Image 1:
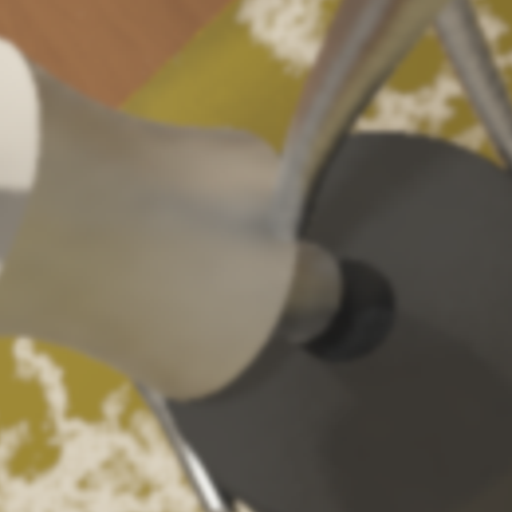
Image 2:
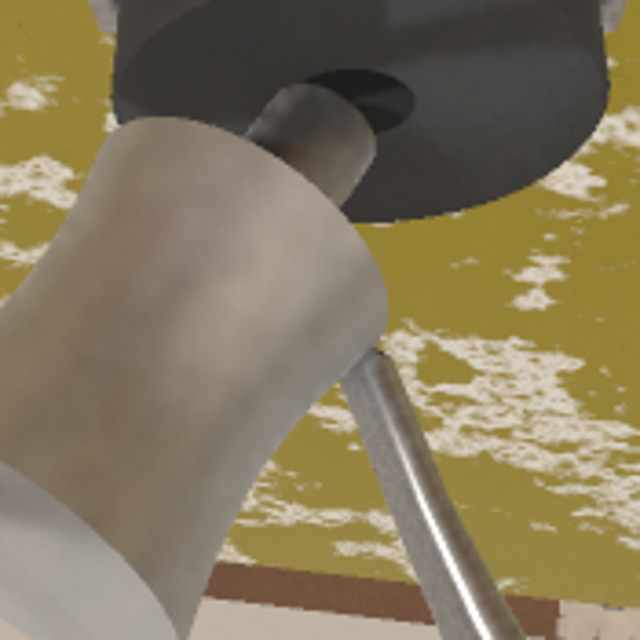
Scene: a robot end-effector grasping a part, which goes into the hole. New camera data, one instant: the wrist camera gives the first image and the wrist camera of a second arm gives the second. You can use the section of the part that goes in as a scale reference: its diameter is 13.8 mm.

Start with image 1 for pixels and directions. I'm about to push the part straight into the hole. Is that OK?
Not yet. Tilt the part's back end 31° to the right, pivoting on its tip. Shift the part 3.8 mm to the right and 1.2 mm toward the bottom of the picture. Then push it straight in.
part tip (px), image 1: (307, 294)
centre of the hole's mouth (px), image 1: (341, 310)
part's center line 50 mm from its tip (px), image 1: (17, 206)
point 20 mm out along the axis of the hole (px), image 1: (306, 256)
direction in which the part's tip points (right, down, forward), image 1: [0.79, 0.25, 0.56]
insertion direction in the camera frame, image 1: [0.36, 0.41, 0.84]
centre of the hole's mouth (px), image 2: (350, 104)
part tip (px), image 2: (325, 125)
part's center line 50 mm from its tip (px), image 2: (76, 464)
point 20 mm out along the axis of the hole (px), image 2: (353, 255)
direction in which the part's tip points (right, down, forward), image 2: [0.47, -0.61, 0.64]
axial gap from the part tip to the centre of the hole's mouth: 4.5 mm
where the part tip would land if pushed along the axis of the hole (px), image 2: (325, 93)
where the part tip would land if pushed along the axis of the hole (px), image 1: (315, 305)
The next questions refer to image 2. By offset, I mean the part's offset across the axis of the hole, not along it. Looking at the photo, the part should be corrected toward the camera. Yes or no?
No
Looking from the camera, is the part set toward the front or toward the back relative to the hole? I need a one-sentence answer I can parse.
It is set toward the front.
